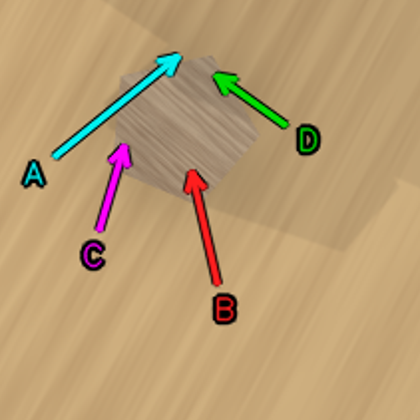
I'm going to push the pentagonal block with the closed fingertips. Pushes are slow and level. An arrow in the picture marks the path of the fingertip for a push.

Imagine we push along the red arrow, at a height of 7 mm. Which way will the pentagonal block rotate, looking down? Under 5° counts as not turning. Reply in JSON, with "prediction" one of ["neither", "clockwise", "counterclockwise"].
{"prediction": "neither"}

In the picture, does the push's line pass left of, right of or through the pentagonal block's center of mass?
Through it

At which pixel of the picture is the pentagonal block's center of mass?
(179, 131)

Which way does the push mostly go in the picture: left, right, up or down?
up

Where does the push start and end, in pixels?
From (217, 283) to (192, 173)
